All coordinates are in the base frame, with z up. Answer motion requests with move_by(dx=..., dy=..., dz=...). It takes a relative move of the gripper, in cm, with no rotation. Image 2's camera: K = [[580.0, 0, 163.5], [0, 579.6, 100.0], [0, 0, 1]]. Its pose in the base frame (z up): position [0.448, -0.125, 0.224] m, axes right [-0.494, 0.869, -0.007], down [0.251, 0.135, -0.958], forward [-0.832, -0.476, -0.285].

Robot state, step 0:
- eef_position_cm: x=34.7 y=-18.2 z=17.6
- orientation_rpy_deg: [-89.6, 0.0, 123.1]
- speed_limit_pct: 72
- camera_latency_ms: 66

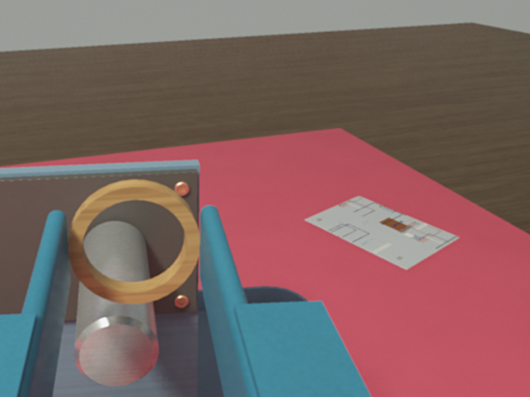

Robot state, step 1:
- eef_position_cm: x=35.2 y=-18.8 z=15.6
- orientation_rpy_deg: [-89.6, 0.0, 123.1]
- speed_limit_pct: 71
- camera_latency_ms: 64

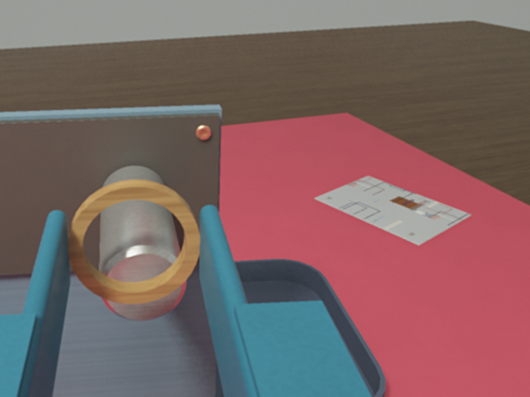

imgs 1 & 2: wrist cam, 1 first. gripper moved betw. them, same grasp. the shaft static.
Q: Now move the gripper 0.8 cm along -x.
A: move_by(dx=-0.8, dy=0.0, dz=0.0)
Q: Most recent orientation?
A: [-89.6, 0.0, 123.1]
